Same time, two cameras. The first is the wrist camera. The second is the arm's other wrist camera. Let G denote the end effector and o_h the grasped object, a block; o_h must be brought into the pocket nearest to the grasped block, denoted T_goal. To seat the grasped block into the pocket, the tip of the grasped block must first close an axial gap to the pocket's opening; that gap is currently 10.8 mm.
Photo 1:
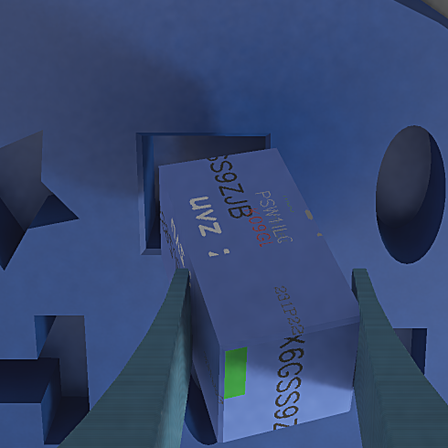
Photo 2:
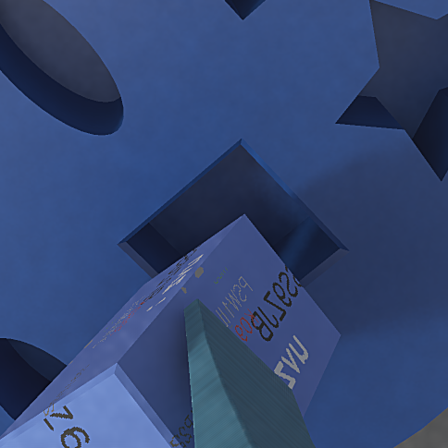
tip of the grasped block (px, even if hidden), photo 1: [217, 201]
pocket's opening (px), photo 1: [204, 195]
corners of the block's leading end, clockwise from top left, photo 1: [161, 166], [271, 149], [266, 232], [163, 251]
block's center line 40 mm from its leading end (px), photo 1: [281, 361]
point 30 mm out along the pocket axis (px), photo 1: [191, 262]
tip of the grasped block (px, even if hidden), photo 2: [239, 306]
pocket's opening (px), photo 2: [233, 247]
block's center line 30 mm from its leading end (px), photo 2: [162, 416]
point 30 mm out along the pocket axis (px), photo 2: [257, 349]
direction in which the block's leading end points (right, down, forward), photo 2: [0.41, -0.25, 0.88]
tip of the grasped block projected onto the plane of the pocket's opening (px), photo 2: [232, 273]
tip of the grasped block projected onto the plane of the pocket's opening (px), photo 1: [220, 180]
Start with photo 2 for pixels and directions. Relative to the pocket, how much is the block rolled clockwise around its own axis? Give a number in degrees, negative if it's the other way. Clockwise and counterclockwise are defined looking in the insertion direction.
0
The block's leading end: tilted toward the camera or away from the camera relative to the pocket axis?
away
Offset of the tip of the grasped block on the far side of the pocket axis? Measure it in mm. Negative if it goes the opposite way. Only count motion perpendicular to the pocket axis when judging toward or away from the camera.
4.5
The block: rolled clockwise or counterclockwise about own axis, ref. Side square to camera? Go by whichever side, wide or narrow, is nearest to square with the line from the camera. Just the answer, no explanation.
clockwise
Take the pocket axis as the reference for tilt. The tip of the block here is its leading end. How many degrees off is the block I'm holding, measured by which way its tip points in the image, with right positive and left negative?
24°
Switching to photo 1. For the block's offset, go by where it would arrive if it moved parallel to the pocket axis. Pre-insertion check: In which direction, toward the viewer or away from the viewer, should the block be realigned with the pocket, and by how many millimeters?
Away from the viewer, 3.8 mm
